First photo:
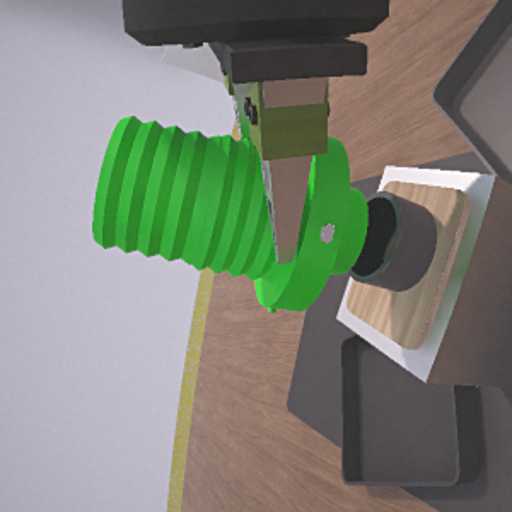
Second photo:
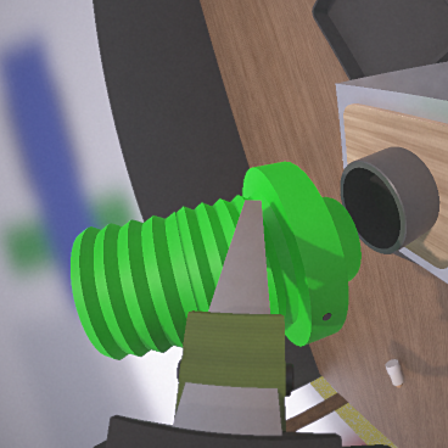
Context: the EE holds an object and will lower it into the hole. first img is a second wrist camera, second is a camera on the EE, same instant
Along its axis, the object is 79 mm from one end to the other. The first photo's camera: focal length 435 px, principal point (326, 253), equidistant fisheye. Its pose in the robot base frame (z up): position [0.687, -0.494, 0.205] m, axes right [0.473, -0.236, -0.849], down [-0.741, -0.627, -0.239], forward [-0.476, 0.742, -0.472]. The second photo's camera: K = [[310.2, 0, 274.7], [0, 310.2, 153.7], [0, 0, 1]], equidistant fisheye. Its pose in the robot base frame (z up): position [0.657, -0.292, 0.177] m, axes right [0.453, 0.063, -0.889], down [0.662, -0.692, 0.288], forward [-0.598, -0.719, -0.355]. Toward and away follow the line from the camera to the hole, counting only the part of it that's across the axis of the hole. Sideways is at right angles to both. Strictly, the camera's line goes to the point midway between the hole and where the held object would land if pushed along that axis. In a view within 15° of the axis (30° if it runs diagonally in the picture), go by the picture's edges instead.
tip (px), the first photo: (347, 232)
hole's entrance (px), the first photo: (370, 235)
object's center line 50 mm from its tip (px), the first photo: (200, 199)
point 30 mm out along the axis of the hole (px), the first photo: (298, 212)
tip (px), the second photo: (337, 238)
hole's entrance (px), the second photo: (369, 209)
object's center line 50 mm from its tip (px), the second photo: (188, 278)
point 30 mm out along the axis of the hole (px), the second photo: (293, 245)
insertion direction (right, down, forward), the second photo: [0.89, -0.29, 0.35]
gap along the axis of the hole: 13 mm
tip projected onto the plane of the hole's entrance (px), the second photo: (367, 223)
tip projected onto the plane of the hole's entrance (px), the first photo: (378, 242)
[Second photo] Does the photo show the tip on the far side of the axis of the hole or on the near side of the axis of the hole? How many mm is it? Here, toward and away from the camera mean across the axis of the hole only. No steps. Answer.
far side, 5 mm
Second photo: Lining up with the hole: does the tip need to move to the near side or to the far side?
near side
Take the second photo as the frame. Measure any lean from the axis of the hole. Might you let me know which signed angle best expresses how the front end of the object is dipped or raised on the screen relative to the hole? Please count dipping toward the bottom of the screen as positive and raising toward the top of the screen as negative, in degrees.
+8°
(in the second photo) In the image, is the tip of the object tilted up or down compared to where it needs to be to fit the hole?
down
